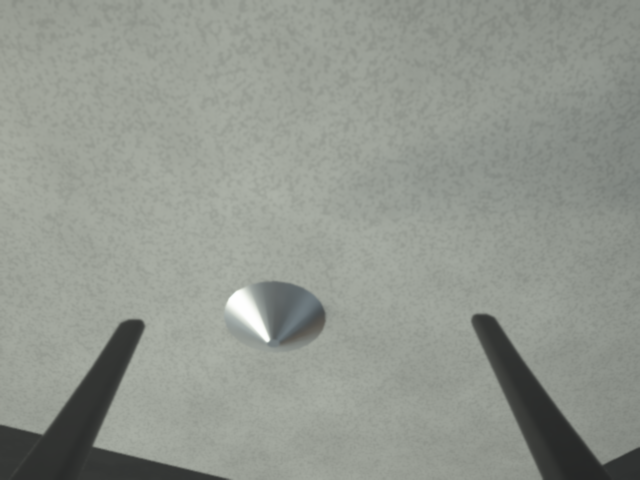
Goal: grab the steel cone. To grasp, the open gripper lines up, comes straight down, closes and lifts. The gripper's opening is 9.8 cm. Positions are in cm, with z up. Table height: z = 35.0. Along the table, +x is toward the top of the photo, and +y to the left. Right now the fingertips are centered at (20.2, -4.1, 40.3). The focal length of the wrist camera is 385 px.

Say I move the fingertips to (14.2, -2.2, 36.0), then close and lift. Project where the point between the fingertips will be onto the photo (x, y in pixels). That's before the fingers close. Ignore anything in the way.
(271, 342)

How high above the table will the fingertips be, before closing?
1.0 cm

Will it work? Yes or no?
No
